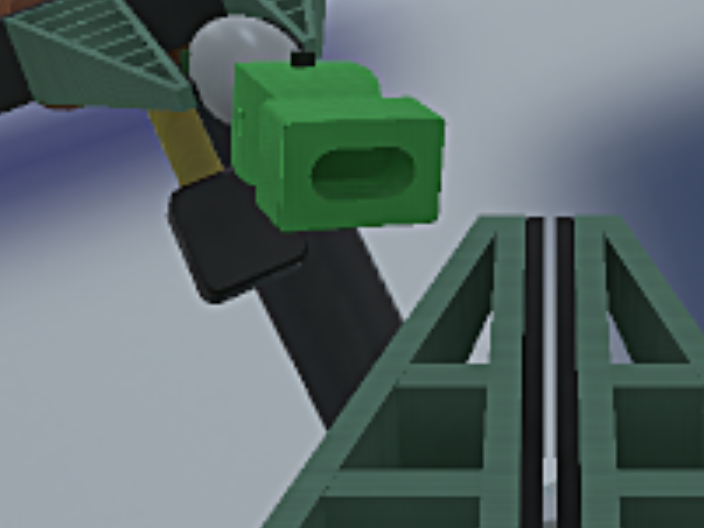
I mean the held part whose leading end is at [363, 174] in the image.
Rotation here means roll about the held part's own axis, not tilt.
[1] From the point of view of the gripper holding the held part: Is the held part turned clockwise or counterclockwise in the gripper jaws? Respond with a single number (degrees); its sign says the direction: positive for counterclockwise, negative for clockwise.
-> 21
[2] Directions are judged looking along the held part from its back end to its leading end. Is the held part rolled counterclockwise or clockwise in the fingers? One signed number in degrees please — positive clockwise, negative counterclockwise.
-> -21
